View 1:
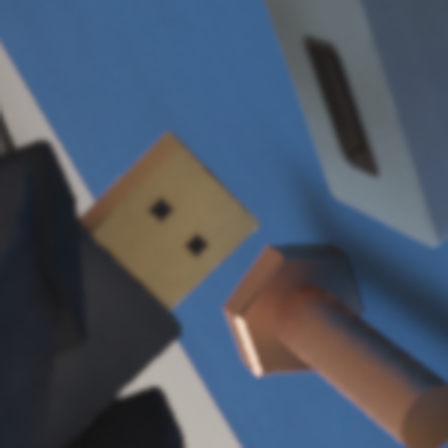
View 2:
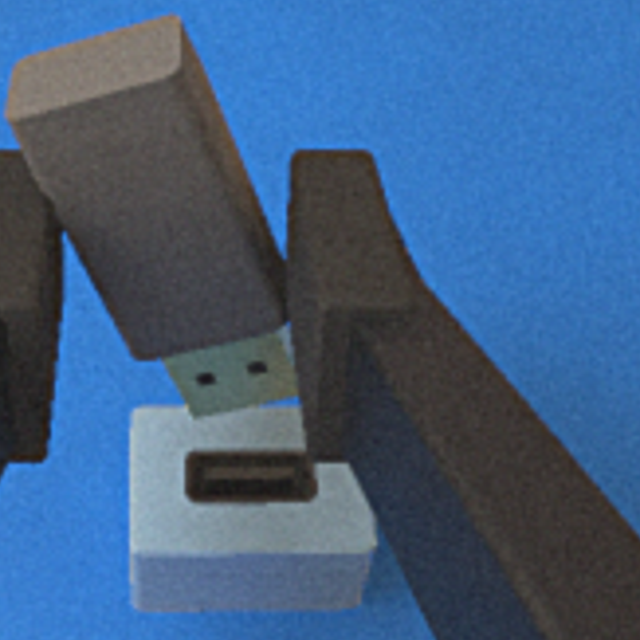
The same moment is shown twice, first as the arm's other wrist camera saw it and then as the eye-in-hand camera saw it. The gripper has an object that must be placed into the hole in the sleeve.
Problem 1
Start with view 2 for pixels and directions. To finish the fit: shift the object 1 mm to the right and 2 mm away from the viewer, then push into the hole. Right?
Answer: Not yet. That move goes the wrong way. Swing the object's rear end 21° to the right and 5° toward the viewer, pivoting on its leading end. Shift the object 1 mm to the right and 2 mm toward the viewer. Then slide it straight in.
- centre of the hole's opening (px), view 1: [341, 106]
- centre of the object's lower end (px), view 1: [215, 176]
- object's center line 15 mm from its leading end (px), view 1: [101, 287]
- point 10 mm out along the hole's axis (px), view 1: [251, 158]
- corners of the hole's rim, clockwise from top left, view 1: [306, 41], [335, 50], [376, 171], [346, 158]
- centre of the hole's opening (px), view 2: [251, 476]
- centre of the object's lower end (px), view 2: [248, 392]
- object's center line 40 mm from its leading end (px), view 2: [106, 94]
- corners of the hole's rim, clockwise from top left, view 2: [191, 455], [308, 455], [310, 496], [192, 497]
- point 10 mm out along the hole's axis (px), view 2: [256, 426]
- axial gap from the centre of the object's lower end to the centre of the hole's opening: 13 mm
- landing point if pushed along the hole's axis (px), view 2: [242, 459]
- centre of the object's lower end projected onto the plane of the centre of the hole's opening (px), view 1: [332, 110]
